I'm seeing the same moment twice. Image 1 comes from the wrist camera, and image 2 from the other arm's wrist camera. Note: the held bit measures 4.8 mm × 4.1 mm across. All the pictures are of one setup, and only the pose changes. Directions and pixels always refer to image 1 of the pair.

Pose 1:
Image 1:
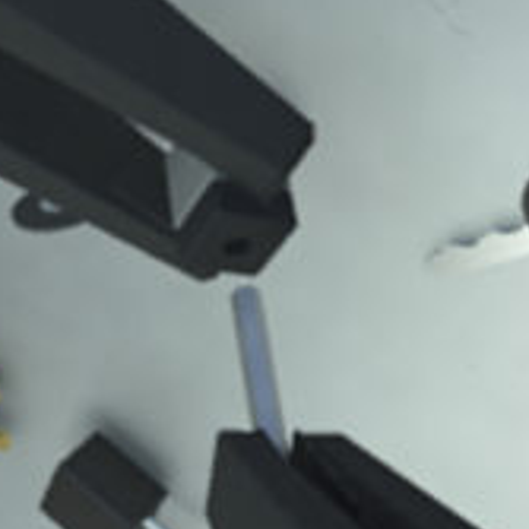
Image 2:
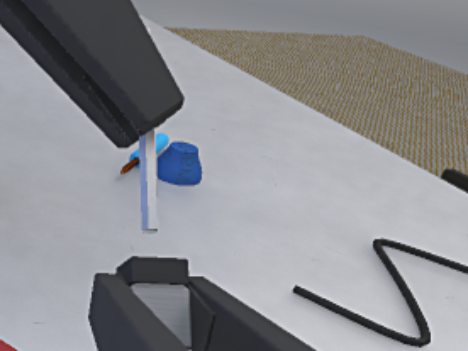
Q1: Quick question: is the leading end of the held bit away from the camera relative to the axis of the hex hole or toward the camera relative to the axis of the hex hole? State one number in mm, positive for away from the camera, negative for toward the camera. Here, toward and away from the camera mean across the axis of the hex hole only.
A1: 0.2

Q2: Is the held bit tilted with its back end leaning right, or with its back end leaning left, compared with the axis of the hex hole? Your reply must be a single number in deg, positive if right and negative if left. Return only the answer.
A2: 0
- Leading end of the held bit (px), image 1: (244, 292)

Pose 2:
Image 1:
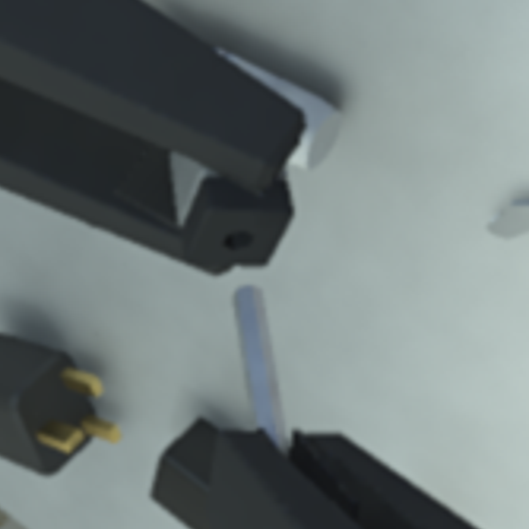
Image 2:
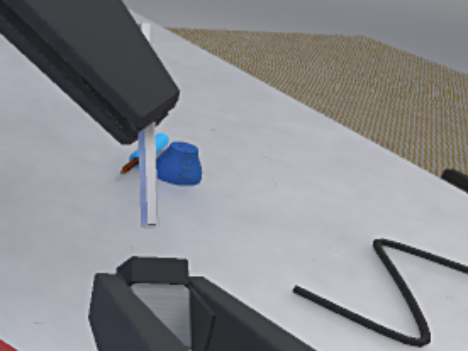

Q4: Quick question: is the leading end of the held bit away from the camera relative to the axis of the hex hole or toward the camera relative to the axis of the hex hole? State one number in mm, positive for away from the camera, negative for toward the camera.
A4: 0.0

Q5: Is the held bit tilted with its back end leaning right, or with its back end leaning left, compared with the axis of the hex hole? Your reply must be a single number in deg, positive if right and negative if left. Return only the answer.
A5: 0
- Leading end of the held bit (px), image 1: (246, 291)

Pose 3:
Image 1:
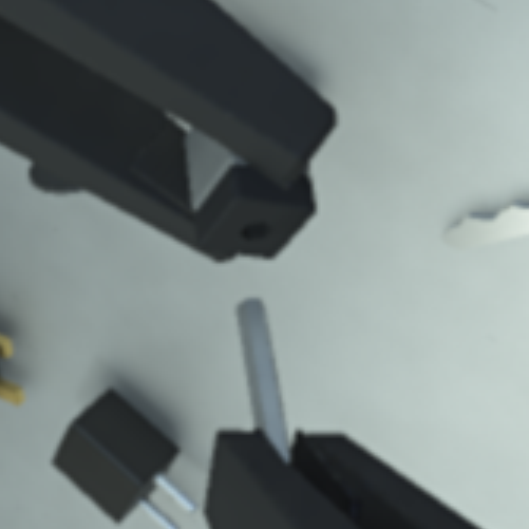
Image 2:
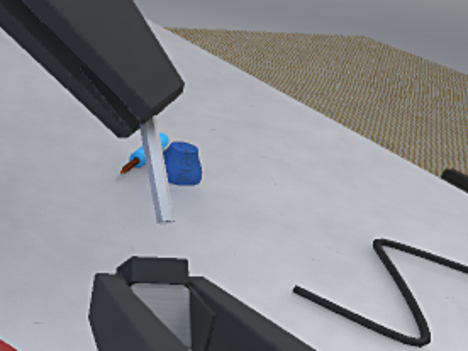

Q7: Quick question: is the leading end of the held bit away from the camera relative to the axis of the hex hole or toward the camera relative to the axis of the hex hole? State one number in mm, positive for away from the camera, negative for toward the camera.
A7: 3.8

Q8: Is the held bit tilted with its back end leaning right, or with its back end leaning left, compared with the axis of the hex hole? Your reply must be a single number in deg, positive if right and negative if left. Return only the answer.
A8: 2
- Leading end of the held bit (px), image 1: (250, 305)

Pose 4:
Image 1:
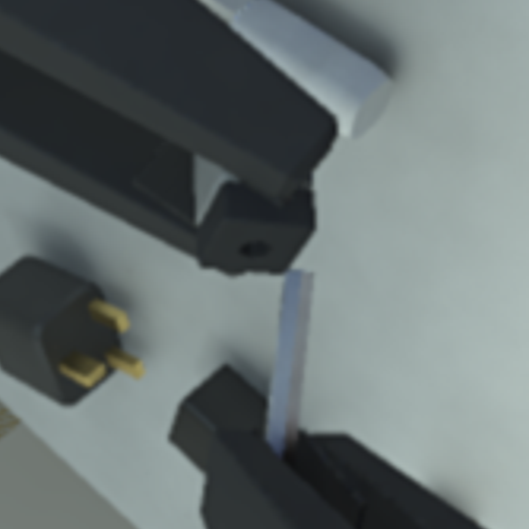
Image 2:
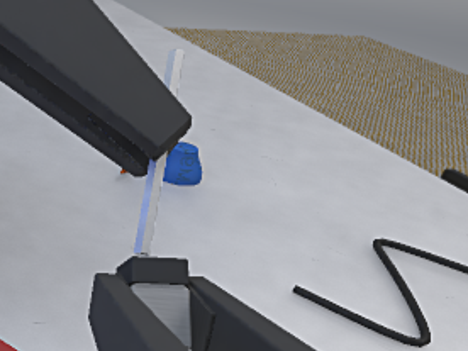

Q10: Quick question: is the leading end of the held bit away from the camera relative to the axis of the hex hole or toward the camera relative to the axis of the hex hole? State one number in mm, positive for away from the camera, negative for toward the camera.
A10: 1.9

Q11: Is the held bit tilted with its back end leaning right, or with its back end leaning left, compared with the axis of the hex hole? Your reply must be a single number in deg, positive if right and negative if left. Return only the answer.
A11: -8
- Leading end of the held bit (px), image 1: (299, 273)

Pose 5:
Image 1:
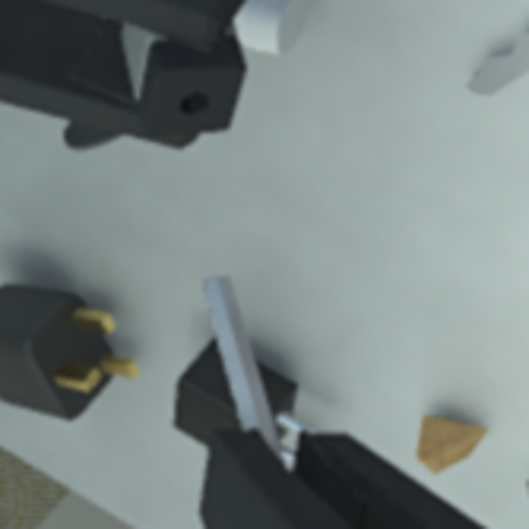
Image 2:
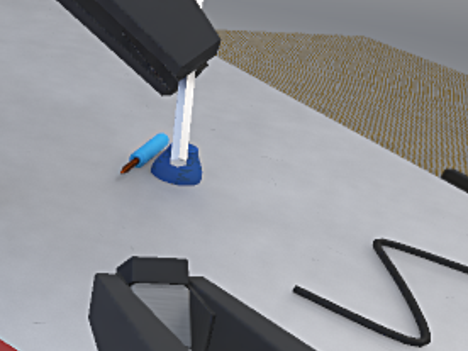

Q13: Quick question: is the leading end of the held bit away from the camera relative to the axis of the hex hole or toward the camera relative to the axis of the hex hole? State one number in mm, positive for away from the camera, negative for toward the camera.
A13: 7.5

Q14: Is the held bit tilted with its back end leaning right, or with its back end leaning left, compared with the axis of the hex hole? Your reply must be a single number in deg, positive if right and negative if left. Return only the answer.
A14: 2
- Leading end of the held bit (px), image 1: (215, 280)
